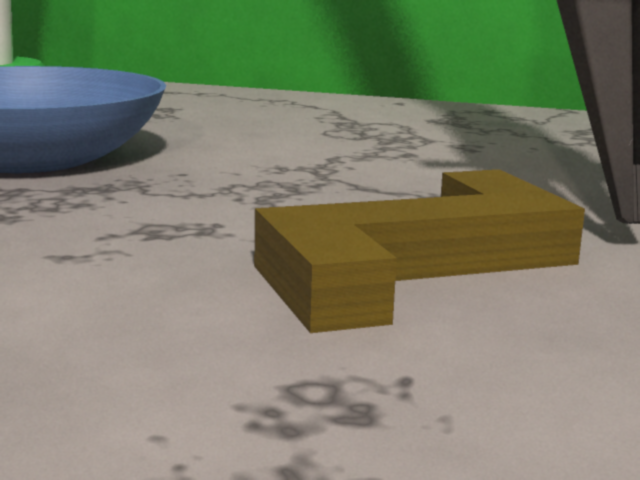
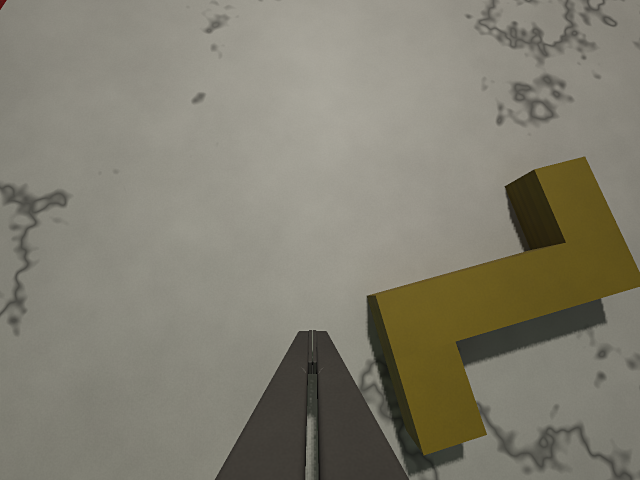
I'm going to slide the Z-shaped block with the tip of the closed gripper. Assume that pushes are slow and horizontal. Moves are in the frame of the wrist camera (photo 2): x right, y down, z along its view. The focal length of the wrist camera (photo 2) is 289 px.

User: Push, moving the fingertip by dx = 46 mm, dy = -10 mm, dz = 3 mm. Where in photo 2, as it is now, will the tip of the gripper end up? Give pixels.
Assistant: (408, 313)

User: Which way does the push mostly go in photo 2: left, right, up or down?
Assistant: right

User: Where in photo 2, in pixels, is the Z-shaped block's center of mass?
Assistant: (497, 290)

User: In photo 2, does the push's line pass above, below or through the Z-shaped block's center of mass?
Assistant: Through it

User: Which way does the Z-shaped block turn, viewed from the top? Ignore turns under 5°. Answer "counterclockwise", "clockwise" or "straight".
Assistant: straight
